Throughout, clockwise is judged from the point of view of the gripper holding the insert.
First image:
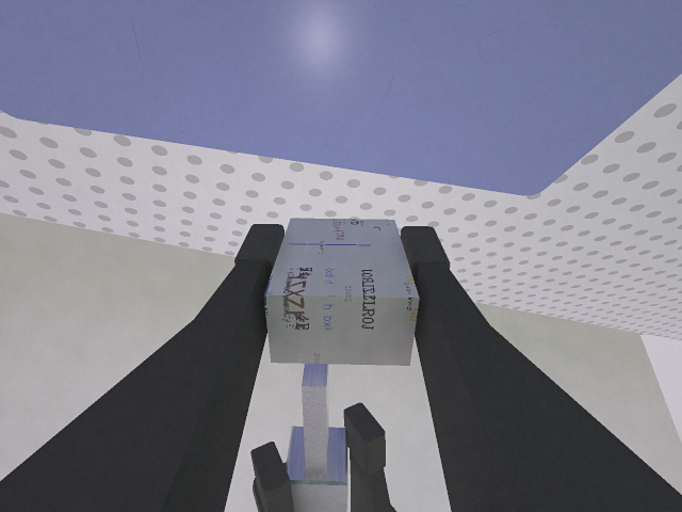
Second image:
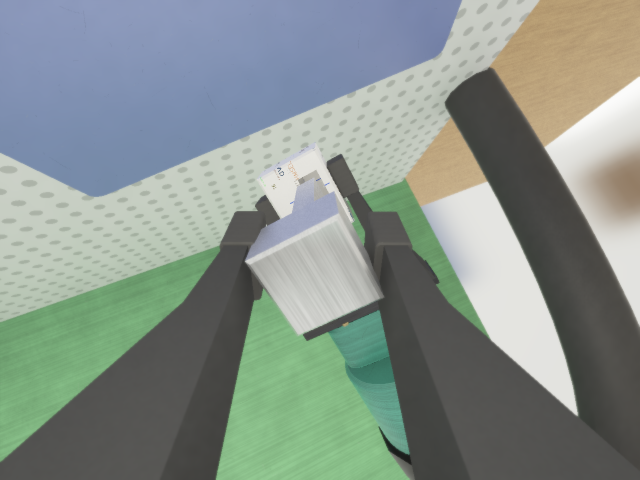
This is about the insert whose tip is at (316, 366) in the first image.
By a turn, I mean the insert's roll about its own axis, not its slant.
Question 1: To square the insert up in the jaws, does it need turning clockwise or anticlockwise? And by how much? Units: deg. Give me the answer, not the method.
Clockwise, 29°
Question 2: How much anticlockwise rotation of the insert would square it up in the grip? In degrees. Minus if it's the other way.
-29
